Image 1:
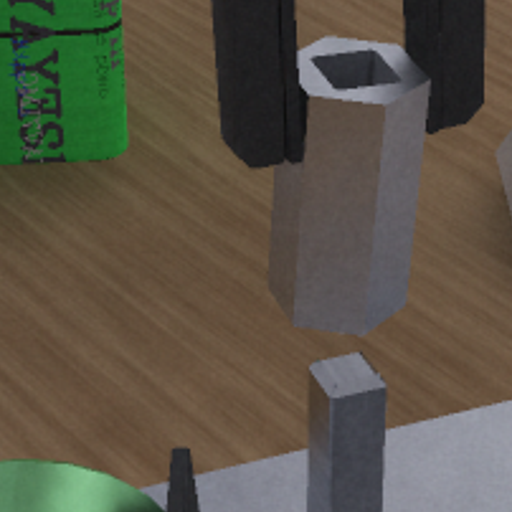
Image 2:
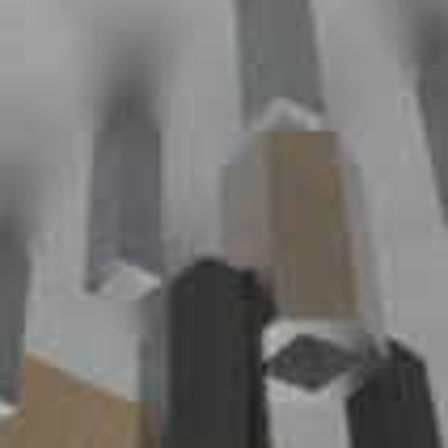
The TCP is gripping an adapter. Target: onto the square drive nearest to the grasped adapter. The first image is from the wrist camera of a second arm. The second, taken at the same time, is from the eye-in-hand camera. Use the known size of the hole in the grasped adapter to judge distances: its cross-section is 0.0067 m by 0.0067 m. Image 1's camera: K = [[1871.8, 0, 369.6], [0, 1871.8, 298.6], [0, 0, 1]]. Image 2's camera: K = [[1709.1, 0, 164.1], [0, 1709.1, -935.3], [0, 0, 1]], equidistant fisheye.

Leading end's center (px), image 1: (336, 298)
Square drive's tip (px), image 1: (347, 367)
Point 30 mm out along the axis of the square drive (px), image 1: (354, 102)
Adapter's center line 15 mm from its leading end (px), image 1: (347, 169)
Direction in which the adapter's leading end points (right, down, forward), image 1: [-0.08, 0.82, 0.56]
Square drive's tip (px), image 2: (285, 134)
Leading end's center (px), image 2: (291, 170)
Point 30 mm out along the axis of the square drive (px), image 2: (305, 336)
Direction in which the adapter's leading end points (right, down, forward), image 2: [0.00, -0.13, 0.99]
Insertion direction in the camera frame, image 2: [0.00, -0.06, 1.00]
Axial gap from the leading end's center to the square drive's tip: 7.7 mm
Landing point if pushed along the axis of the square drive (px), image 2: (286, 123)
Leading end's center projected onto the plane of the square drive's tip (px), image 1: (334, 362)
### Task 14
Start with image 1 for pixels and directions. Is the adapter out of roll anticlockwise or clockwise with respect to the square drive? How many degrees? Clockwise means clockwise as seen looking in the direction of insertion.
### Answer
0°
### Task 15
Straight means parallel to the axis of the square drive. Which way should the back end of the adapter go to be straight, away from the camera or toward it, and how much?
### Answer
Away from the camera, 2 degrees.
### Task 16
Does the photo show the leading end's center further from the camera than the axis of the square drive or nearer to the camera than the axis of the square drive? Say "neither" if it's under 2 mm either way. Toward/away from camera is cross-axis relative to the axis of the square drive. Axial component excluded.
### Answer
neither
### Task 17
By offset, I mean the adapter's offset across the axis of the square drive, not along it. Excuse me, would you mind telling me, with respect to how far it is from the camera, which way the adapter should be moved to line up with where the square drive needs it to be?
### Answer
Nearer the camera
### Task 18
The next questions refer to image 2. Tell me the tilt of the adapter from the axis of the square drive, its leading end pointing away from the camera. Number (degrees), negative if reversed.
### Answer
-4
